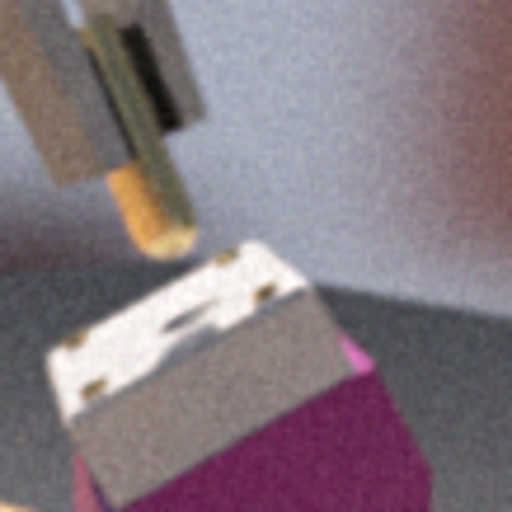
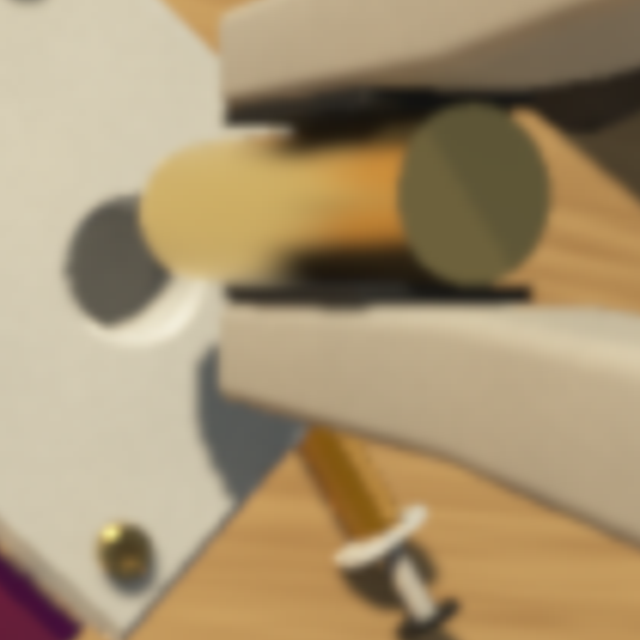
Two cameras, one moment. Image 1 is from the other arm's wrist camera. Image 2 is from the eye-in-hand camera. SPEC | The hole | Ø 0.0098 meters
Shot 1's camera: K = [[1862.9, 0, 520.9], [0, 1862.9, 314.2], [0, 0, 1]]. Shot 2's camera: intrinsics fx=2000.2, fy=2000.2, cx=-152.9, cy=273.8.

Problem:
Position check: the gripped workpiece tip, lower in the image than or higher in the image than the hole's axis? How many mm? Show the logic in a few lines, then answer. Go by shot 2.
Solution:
Tip at (179, 213), hole at (135, 269)
Gap along the axis ≈ 8.3 mm
Pushed straight in, it lands at (139, 211)
Its miss has a component of 58.6 px up in the image
Scale that way ≈ 13.68 px/mm
Offset = 58.6 / 13.68 = 4.3 mm
Answer: higher, 4.3 mm
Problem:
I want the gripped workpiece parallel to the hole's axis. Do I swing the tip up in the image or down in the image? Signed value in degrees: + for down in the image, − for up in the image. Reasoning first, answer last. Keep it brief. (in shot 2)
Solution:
Tip at (179, 213)
30 mm back along its center line: (426, 197)
If it were straight, that would be at (376, 226)
The difference has a component of 34.6 px up in the image
At about 18.37 px/mm, that's 34.6 / 18.37 = 1.9 mm
Its rear end leans asin(1.9 / 30) = 4° that way, so its tip points down in the image
Answer: -4
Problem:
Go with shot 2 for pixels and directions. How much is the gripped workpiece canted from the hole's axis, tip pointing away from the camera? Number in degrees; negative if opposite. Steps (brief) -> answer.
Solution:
If it were straight, the gripped workpiece would be seen about 21° from end-on
It's seen about 26° from end-on
Its rear end leans 26 - 21 = 5° away from the camera, so its tip points toward the camera
Answer: -5
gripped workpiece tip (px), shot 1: (177, 253)
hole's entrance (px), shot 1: (187, 317)
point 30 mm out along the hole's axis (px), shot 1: (81, 132)
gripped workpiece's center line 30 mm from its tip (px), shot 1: (92, 57)
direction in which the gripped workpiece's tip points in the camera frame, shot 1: [0.34, 0.89, 0.30]
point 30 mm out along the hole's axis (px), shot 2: (307, 295)
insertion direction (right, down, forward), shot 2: [-0.19, -0.05, 0.98]
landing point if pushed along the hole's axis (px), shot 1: (205, 303)
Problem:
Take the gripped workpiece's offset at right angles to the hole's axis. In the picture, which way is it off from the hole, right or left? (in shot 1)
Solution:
right
